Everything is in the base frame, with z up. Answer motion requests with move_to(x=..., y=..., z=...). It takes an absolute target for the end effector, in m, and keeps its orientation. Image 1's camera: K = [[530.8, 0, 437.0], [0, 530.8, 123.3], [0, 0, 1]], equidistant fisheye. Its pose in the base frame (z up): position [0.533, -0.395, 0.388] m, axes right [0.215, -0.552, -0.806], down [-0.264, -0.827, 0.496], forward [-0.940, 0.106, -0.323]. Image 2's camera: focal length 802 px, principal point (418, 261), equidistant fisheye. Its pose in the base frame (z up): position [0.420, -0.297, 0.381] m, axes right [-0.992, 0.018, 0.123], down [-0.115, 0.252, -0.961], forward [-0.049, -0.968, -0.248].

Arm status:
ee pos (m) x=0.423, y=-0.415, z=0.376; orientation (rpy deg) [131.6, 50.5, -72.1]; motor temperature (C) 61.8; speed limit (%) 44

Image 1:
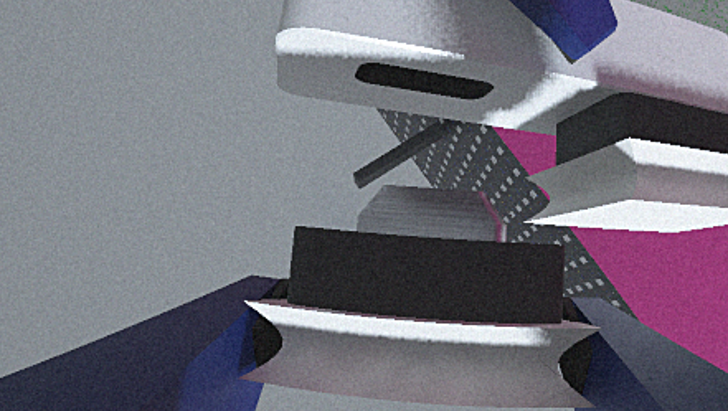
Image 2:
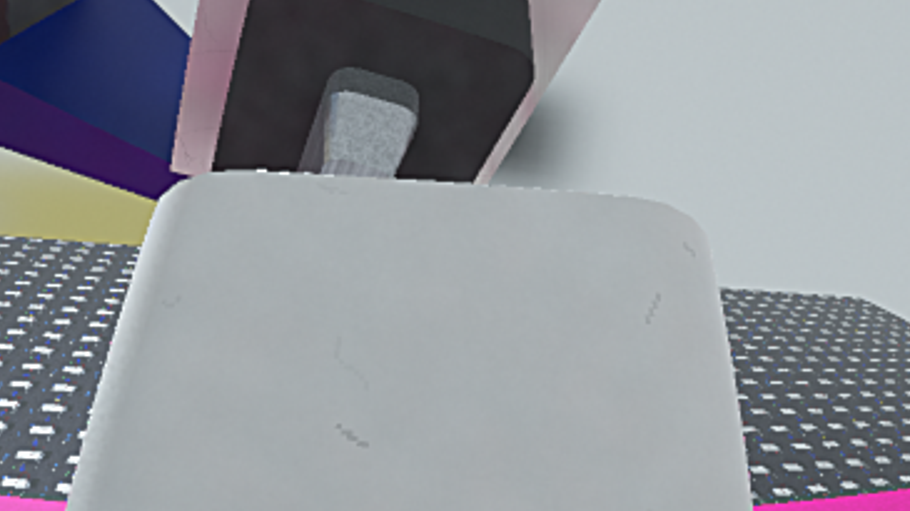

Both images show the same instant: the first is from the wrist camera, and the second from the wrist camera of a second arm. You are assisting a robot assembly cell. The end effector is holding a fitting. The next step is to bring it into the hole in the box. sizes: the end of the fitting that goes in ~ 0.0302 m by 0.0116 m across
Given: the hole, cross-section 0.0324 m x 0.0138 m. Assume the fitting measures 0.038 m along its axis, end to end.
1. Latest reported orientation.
[131.6, 50.5, -72.1]
